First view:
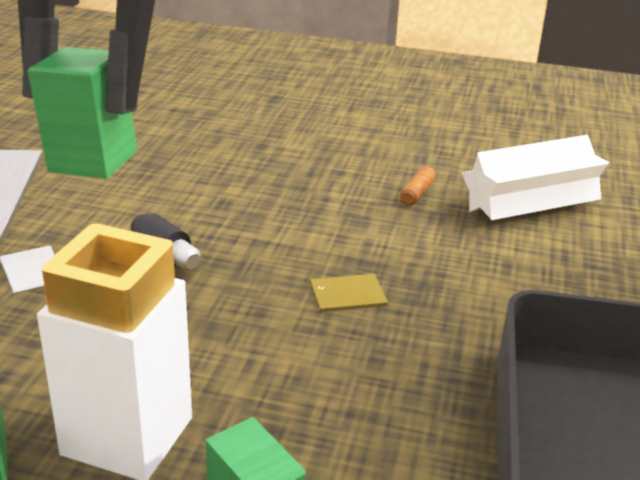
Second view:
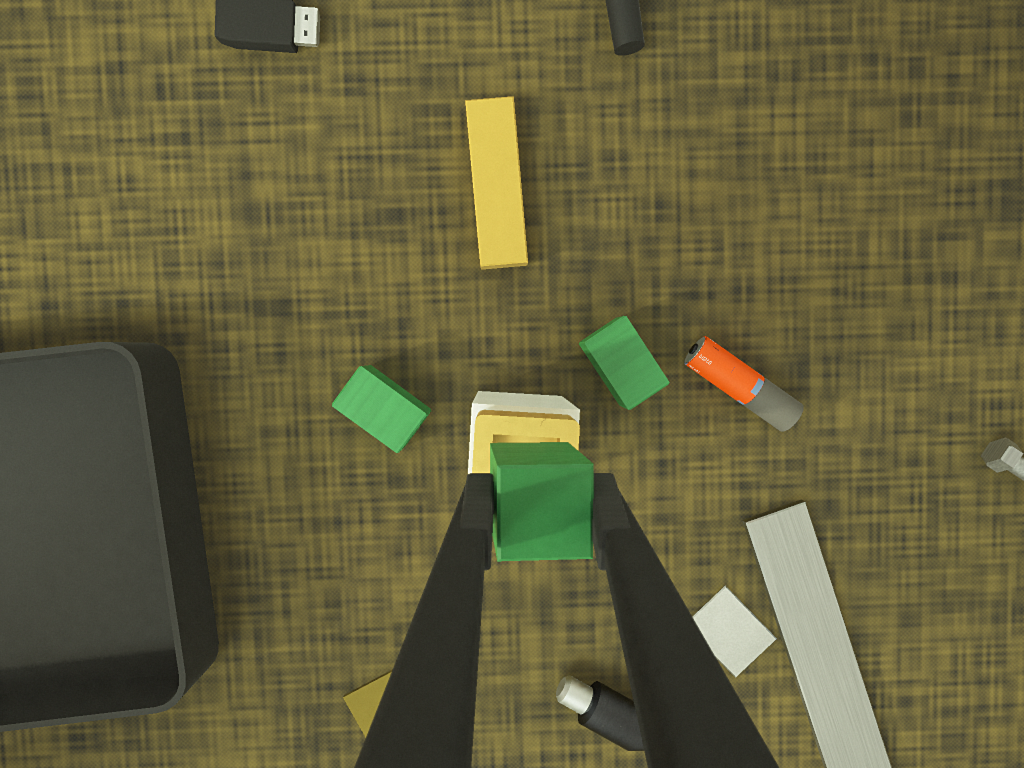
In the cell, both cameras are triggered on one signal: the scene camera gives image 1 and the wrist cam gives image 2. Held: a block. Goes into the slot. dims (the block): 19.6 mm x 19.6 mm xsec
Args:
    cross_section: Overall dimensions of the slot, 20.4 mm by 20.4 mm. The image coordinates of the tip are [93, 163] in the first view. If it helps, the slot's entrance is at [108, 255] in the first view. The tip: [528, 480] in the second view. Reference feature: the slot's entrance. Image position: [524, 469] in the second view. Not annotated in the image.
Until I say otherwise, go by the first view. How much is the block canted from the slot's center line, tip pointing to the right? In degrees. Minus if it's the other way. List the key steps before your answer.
Tip at [93, 163]
30 mm back along its center line: [77, 68]
If it were straight, that would be at [83, 68]
The difference has a component of 5.6 px to the left
At about 3.62 px/mm, that's 5.6 / 3.62 = 1.5 mm
Its rear end leans asin(1.5 / 30) = 3° that way, so its tip points to the right
So: 3
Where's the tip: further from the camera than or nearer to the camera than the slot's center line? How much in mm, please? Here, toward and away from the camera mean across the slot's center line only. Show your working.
Tip at [93, 163], slot at [108, 255]
Gap along the axis ≈ 35.3 mm
Pushed straight in, it lands at [104, 260]
Its miss has a component of 5.3 px nearer to the camera
Scale that way ≈ 1.64 px/mm
Offset = 5.3 / 1.64 = 3.2 mm
So: 3.2 mm nearer
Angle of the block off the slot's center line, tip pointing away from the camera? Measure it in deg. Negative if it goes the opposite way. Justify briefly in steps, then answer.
If it were straight, the block would be seen about 64° from end-on
It's seen about 66° from end-on
Its rear end leans 66 - 64 = 2° further from the camera, so its tip points nearer to the camera
So: -2
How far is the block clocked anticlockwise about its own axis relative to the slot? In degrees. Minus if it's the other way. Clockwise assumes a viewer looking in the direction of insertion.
4
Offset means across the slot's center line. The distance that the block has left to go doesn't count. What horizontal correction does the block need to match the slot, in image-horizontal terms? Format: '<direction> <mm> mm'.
right 1.6 mm
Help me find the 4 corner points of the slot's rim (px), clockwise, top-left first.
[64, 264], [98, 233], [151, 246], [120, 277]
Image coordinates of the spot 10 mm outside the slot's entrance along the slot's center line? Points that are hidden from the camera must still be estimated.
[106, 228]
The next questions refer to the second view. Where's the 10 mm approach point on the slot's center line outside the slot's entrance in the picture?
[525, 475]
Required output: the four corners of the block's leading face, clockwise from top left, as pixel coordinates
[492, 445], [565, 444], [564, 515], [492, 517]
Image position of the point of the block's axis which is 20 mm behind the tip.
[538, 499]
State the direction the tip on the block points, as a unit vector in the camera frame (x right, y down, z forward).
[-0.08, -0.06, 0.99]
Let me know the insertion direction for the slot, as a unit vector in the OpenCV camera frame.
[-0.02, -0.06, 1.00]
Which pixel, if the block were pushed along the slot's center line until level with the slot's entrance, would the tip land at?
[523, 457]
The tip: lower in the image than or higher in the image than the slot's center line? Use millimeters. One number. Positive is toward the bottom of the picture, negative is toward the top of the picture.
-3.6
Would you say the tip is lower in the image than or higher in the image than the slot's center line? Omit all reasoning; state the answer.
higher
